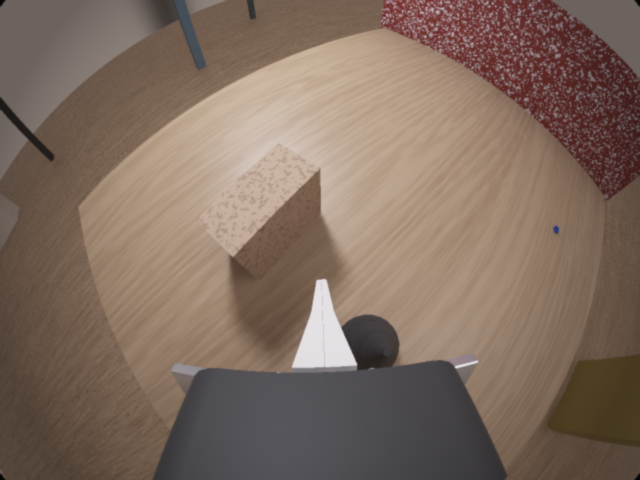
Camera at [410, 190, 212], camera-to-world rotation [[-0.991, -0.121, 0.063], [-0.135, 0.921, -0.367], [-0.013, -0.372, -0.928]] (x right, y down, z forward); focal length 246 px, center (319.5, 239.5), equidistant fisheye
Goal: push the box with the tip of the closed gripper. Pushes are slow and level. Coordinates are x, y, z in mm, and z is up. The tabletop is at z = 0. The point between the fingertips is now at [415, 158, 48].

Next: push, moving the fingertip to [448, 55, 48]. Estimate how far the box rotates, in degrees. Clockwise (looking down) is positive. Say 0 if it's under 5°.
-27
